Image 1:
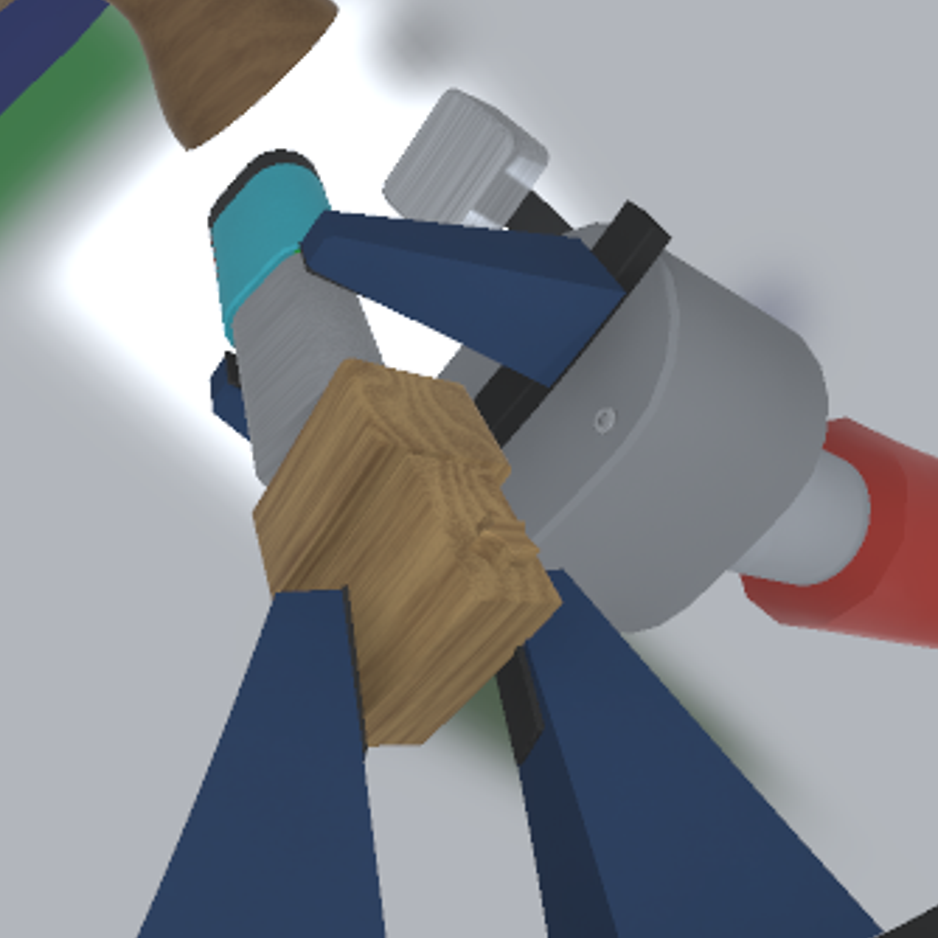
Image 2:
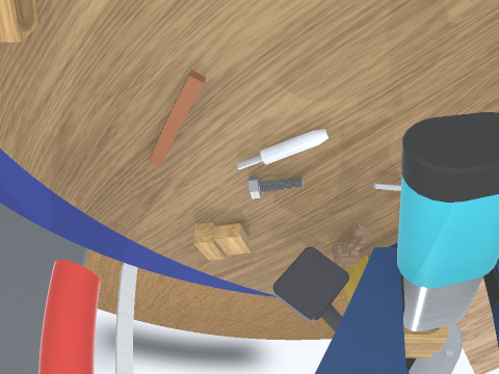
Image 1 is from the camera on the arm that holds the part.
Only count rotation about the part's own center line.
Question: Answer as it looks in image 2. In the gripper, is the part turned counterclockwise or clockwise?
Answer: counterclockwise
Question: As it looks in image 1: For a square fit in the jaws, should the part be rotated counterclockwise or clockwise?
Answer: counterclockwise
